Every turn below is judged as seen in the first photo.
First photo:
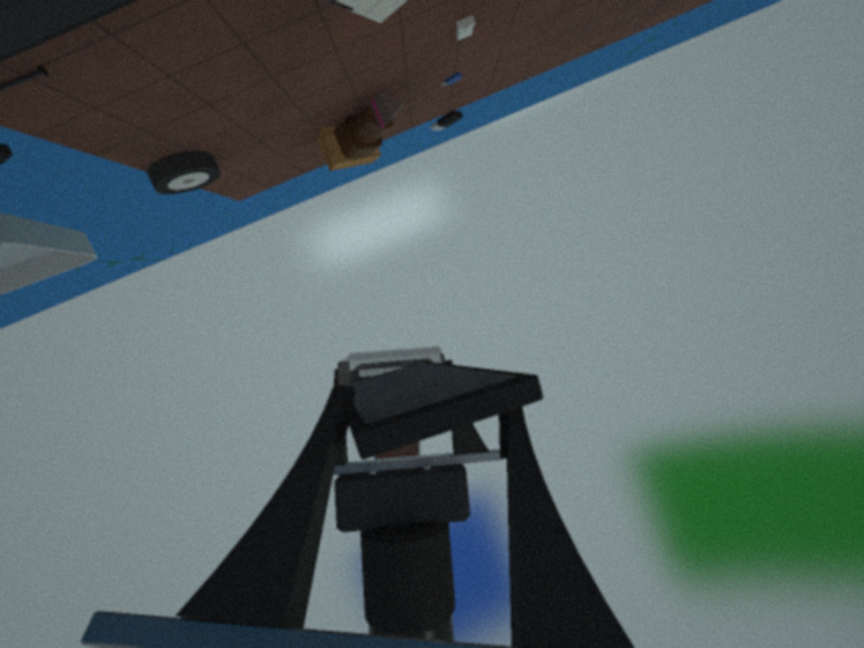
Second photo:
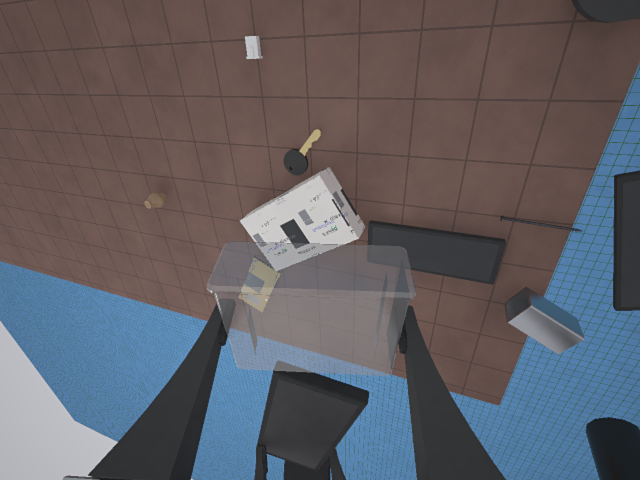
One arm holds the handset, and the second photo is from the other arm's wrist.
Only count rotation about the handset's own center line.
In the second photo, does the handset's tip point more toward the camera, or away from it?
toward
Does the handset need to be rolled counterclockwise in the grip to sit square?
no
